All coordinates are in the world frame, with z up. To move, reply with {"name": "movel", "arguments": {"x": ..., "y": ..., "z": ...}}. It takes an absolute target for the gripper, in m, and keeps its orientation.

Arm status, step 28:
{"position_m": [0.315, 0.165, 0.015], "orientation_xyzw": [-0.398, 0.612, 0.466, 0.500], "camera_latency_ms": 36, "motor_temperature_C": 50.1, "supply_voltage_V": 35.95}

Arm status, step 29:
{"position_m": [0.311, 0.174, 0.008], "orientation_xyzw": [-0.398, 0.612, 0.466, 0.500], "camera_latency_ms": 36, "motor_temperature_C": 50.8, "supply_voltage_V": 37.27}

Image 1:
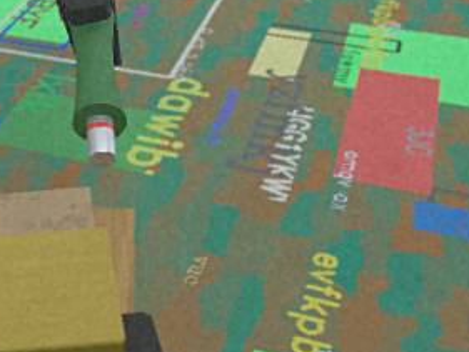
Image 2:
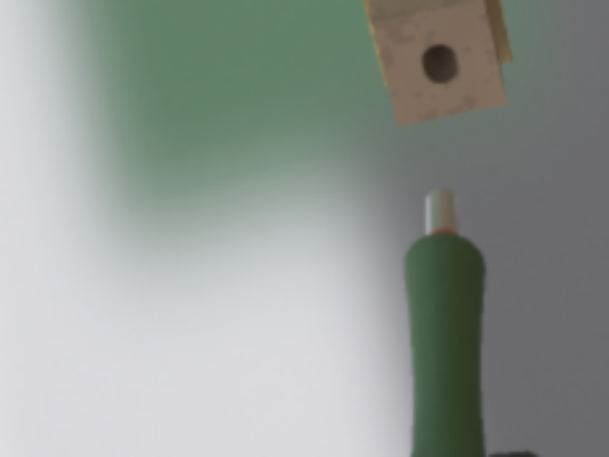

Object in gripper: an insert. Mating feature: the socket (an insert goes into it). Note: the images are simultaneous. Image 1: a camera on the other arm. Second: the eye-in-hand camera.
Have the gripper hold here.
{"name": "movel", "arguments": {"x": 0.311, "y": 0.174, "z": 0.008}}
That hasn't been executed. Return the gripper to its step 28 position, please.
{"name": "movel", "arguments": {"x": 0.315, "y": 0.165, "z": 0.015}}
